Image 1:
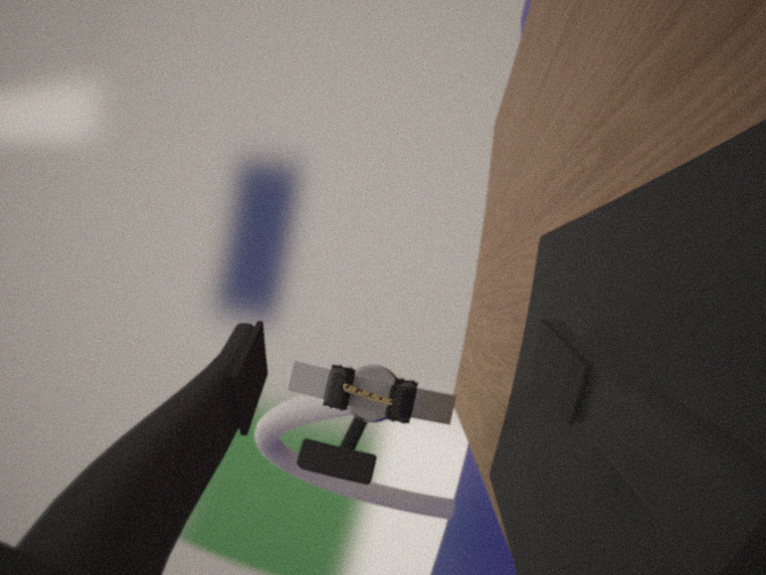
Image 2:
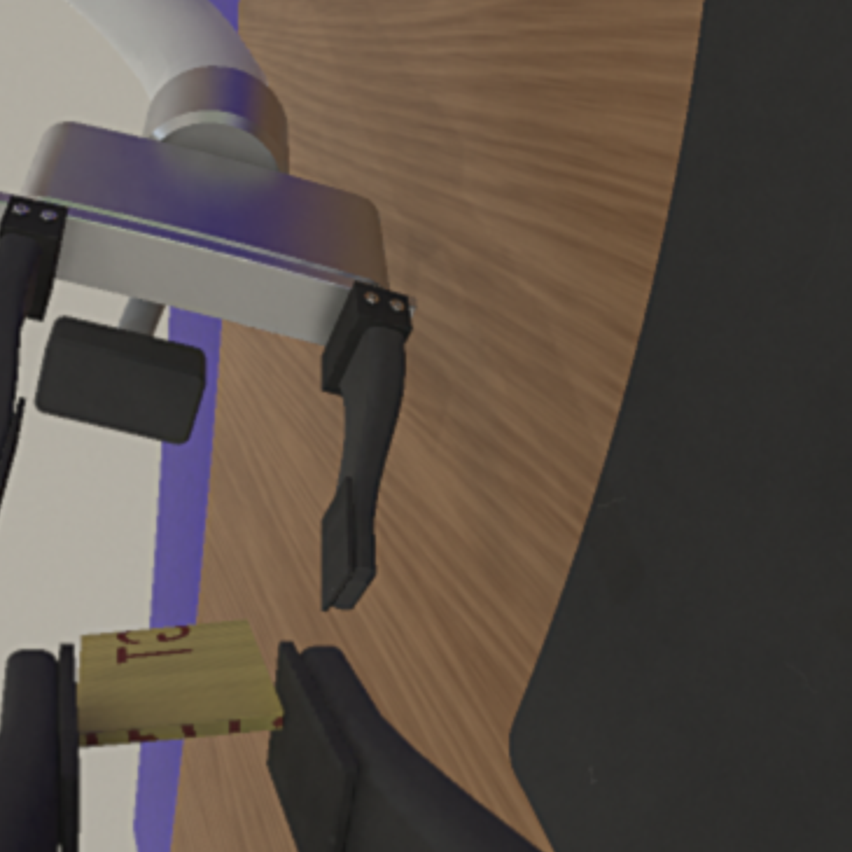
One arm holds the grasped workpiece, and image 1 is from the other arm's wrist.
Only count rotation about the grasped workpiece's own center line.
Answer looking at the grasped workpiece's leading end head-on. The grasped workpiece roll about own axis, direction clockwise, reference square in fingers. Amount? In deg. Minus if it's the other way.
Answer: 6
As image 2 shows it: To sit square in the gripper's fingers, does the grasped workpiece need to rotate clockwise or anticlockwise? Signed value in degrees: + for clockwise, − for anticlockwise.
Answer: 6
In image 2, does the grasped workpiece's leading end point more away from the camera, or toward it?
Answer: Away
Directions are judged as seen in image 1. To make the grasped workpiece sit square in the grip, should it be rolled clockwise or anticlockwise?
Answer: Anticlockwise
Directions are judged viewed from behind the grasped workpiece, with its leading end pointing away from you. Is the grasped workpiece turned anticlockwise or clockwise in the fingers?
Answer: Anticlockwise
